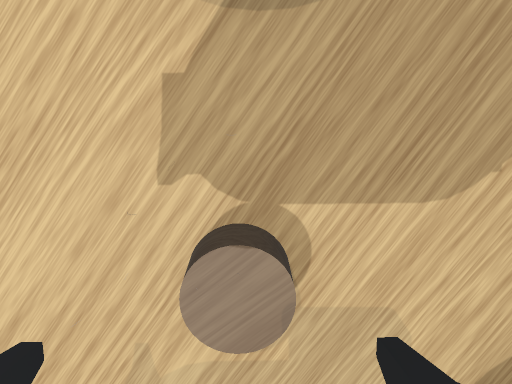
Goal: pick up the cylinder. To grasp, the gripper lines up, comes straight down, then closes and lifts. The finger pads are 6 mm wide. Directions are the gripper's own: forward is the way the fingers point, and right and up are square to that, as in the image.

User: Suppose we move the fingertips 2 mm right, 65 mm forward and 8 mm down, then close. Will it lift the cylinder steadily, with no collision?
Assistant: Yes.

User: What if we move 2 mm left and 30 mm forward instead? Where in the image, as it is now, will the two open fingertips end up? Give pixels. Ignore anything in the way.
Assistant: (77, 299) and (346, 296)

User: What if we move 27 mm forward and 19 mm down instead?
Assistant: (84, 359) and (351, 355)

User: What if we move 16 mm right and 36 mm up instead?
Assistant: (96, 209) and (450, 206)

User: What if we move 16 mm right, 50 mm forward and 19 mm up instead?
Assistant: (145, 221) and (388, 218)

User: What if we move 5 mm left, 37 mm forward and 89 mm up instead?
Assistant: (49, 1) and (342, 0)

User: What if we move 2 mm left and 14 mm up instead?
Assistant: (27, 300) and (369, 296)
